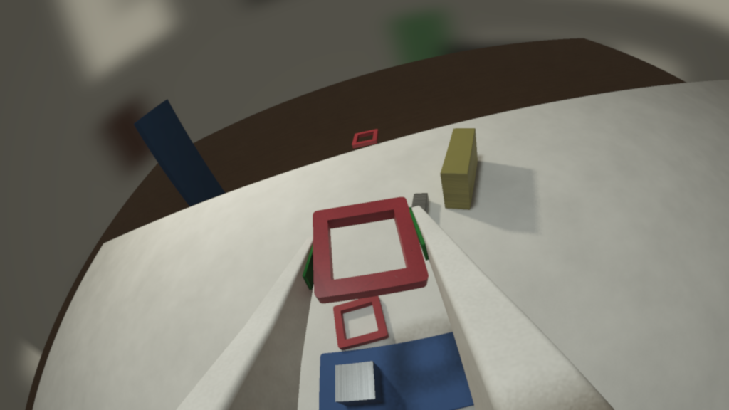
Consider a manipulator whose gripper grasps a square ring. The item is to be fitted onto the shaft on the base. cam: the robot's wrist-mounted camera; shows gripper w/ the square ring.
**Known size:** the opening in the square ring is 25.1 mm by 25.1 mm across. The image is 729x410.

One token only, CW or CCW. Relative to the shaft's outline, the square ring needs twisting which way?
CW
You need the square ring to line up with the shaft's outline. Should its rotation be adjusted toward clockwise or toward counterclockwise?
It should be adjusted toward clockwise.
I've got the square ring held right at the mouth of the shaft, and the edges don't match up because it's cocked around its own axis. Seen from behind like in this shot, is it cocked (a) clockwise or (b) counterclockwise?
b
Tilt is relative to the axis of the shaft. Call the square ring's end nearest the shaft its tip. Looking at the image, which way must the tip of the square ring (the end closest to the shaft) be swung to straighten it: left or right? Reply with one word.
right
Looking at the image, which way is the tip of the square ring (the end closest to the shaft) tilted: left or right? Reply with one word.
left
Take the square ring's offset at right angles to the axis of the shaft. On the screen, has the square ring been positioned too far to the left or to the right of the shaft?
It has been positioned too far to the right.
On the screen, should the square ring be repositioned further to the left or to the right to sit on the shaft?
It should be repositioned further to the left.
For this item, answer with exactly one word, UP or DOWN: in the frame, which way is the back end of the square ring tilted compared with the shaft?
DOWN
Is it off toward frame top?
Yes
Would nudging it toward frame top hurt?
Yes
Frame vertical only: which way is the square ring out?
Toward the top
